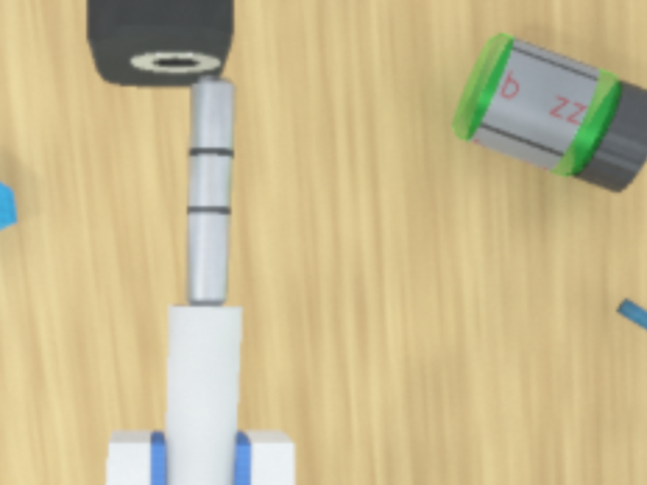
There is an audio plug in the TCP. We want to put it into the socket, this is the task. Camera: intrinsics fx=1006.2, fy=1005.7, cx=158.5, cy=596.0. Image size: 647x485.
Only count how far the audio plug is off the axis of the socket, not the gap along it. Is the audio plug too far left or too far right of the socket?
right
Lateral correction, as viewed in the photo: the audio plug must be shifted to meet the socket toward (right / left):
Left
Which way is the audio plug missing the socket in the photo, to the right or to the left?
It's missing it to the right.
